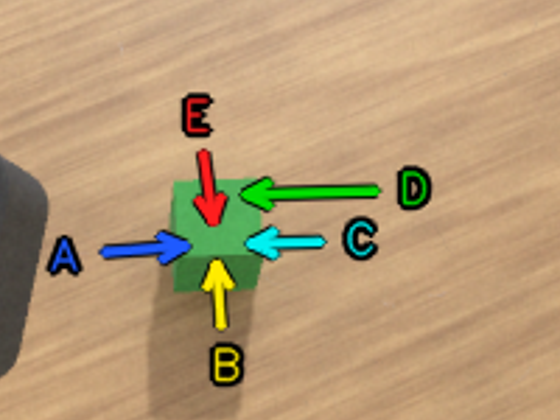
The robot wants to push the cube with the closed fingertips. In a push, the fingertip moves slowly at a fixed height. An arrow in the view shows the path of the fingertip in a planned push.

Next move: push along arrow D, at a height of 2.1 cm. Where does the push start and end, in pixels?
From (375, 191) to (246, 194)

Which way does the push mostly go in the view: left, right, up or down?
left

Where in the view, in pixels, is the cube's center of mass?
(215, 236)

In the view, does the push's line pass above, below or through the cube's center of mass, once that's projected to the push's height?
Above it

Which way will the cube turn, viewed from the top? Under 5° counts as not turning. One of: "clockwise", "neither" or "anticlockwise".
anticlockwise
